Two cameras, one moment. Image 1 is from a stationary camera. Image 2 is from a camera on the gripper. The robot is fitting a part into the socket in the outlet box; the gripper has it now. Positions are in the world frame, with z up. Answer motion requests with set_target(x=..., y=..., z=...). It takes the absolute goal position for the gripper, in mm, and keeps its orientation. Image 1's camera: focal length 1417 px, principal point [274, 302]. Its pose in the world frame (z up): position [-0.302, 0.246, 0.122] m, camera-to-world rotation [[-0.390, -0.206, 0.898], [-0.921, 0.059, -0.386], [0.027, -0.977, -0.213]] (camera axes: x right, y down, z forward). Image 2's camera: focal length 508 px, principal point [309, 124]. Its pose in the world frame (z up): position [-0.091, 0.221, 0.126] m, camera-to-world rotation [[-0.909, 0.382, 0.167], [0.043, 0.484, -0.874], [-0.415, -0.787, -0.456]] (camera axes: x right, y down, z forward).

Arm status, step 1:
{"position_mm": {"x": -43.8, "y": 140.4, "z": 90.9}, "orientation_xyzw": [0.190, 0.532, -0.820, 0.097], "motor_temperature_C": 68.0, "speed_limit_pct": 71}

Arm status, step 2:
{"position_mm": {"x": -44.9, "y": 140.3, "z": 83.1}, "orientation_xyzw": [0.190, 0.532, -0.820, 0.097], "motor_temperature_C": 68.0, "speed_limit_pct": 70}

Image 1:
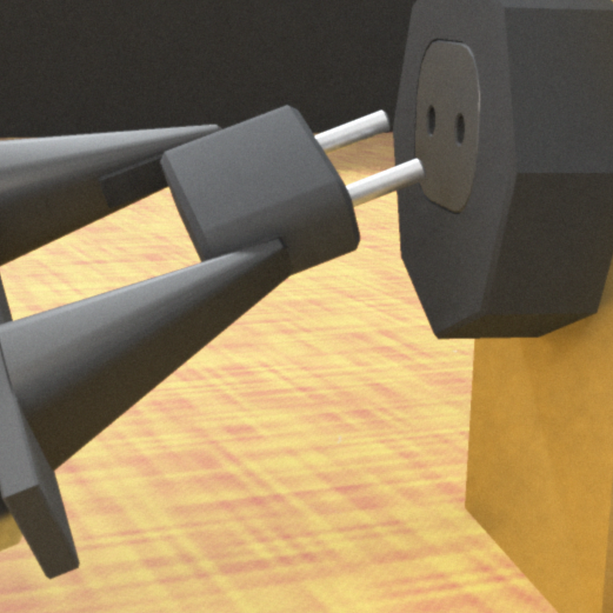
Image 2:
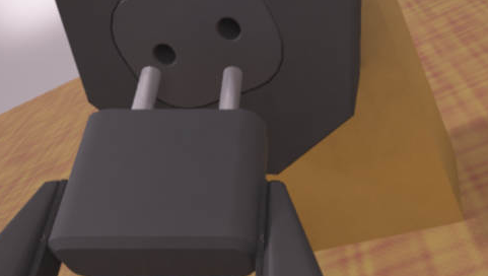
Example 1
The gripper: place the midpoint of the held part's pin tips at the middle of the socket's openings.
set_target(x=-46.6, y=132.3, z=86.9)
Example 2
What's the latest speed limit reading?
70%
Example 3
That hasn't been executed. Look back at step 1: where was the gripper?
{"x": -43.8, "y": 140.4, "z": 90.9}
